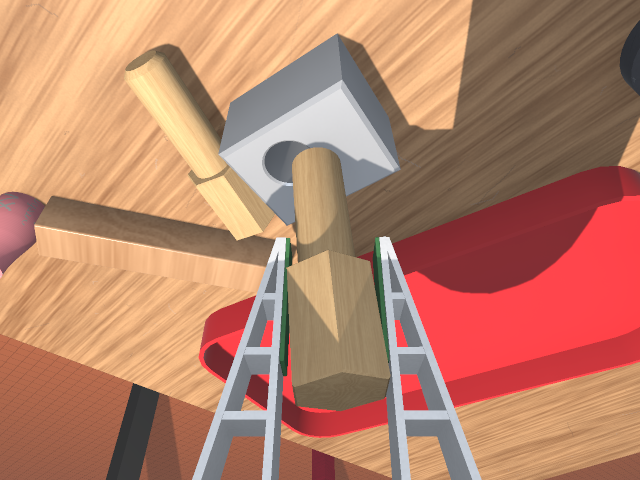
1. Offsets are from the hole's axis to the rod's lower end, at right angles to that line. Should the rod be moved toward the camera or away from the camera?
away from the camera
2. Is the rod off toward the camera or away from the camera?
toward the camera
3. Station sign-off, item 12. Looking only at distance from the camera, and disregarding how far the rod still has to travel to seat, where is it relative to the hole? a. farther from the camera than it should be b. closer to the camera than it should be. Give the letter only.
b
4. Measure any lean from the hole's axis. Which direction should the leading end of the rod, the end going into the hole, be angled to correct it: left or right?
right
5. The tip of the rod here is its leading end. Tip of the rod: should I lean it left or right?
Right.
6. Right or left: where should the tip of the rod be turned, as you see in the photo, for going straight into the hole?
right
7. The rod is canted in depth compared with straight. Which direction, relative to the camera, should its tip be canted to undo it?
Away from the camera
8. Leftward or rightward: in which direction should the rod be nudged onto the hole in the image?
Leftward
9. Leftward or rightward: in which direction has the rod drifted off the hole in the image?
Rightward
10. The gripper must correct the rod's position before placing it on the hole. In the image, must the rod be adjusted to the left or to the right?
To the left
